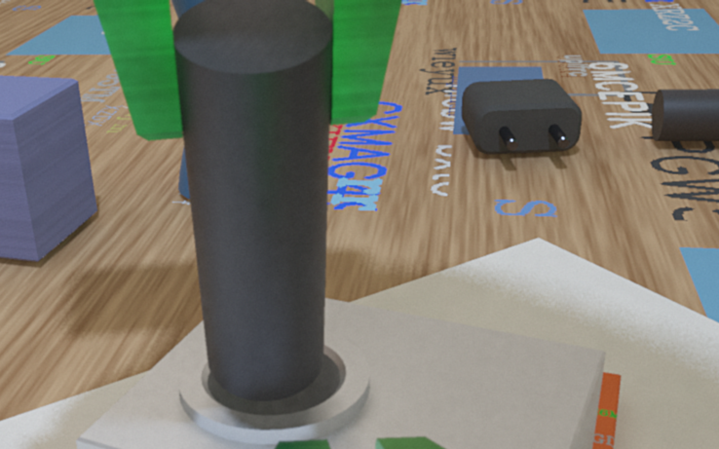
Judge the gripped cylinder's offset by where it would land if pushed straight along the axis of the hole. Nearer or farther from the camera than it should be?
nearer

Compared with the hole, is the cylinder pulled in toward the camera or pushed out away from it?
Pulled in

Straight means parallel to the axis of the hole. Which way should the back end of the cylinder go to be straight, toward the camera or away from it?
Away from the camera, by 17°.

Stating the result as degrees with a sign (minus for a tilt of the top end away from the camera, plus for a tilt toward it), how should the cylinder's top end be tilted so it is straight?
-17°

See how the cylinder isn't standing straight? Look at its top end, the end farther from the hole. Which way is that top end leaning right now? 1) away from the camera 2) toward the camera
2

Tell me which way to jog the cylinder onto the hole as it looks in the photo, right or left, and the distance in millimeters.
Right, 1.2 millimeters

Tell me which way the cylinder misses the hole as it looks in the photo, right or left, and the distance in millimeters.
Left, 1.2 millimeters

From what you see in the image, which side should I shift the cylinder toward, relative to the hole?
The right
